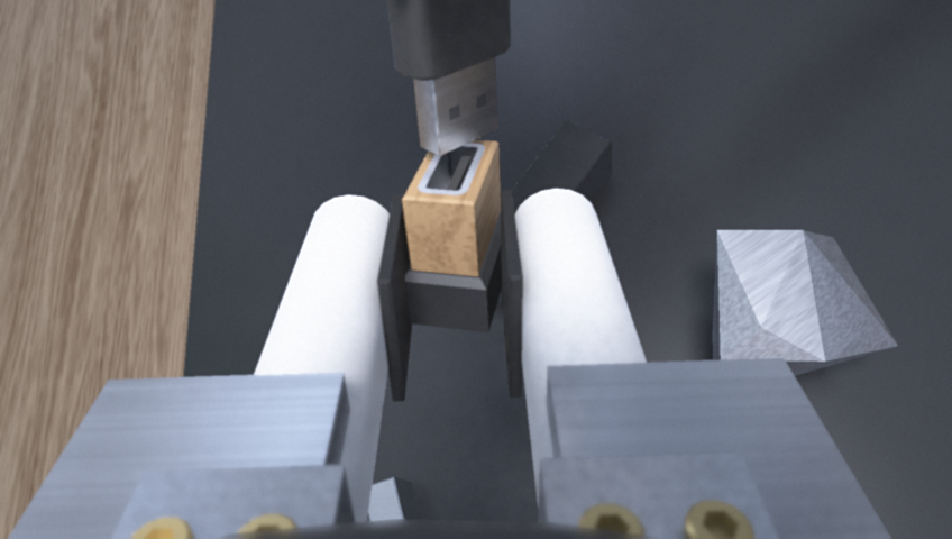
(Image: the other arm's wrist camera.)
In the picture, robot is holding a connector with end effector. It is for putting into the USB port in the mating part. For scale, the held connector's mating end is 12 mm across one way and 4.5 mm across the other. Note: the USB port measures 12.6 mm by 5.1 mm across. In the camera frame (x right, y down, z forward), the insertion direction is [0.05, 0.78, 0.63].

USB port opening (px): (452, 167)
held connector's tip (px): (460, 138)
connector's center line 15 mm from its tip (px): (453, 38)
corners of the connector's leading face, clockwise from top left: (419, 147), (478, 121), (498, 129), (439, 157)
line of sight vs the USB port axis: 60 degrees
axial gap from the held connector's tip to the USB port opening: 2.3 mm
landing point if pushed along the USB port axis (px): (461, 152)
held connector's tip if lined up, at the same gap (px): (451, 153)
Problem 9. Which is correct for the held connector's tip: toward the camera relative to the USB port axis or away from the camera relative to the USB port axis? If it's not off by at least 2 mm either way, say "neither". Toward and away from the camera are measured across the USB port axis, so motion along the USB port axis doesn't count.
away
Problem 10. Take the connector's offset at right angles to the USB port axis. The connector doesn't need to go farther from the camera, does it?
No, it doesn't.
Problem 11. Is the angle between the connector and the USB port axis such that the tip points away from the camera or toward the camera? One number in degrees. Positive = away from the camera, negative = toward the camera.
-2
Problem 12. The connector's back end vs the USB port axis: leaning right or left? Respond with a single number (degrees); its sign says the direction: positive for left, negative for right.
0
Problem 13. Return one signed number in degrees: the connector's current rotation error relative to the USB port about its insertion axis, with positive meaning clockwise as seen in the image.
34
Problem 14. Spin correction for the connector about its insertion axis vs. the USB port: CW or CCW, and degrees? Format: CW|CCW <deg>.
CCW 34
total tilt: 2 degrees
